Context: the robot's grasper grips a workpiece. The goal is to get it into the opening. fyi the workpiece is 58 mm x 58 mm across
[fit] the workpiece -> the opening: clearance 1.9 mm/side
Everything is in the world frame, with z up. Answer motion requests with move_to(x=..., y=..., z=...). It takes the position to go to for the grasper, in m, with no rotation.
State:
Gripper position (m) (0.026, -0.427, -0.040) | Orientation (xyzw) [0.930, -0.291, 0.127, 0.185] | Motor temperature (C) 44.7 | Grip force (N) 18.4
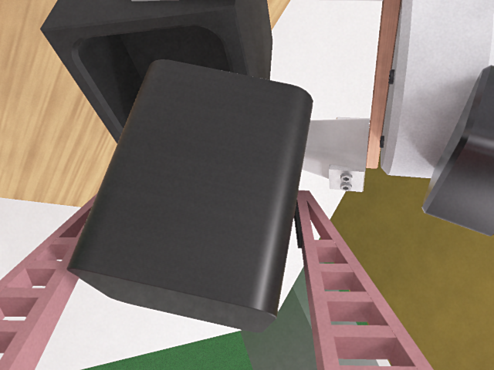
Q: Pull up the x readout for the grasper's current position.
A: 0.026
